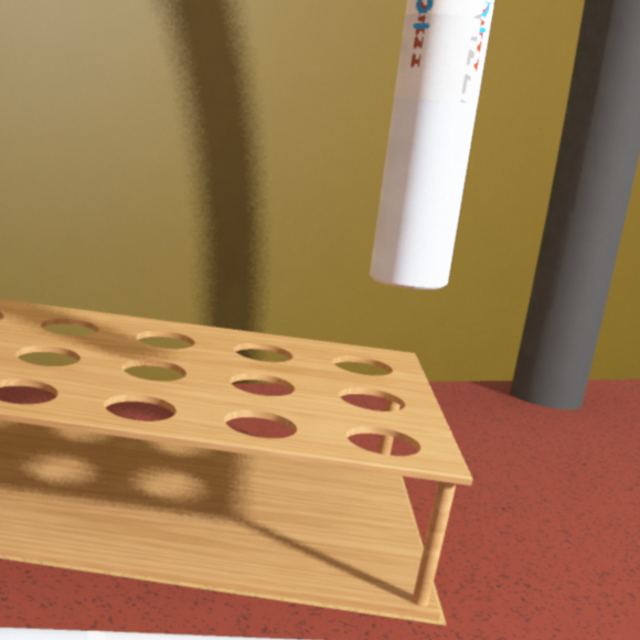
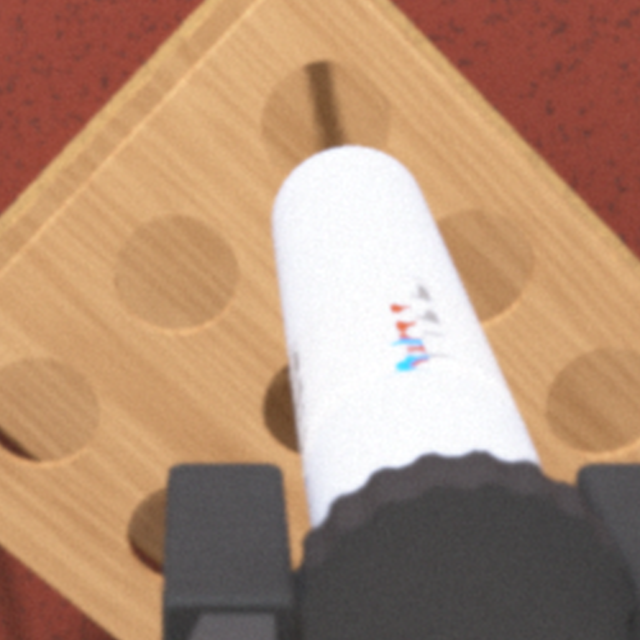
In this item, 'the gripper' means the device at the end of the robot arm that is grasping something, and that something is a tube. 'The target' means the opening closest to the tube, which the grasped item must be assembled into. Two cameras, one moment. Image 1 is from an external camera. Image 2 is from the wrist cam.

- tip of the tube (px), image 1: (407, 281)
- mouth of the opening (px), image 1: (383, 440)
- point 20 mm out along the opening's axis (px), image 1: (395, 380)
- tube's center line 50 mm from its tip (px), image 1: (434, 104)
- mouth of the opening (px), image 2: (325, 126)
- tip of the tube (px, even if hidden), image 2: (348, 220)
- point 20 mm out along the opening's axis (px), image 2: (334, 153)
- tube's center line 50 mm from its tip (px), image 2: (387, 362)
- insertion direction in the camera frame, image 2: [0.00, -0.39, 0.92]
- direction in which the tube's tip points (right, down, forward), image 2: [0.00, -0.44, 0.90]
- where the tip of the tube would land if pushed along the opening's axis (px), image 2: (323, 142)
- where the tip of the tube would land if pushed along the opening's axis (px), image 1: (376, 437)

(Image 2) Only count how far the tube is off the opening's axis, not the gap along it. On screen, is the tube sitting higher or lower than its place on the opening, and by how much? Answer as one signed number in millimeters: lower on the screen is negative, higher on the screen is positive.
-2.9 mm

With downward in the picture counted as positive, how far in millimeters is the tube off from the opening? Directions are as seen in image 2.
+2.9 mm

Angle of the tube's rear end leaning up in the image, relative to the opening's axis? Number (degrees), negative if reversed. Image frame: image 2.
-3

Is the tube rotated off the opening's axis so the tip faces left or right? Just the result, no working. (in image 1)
right
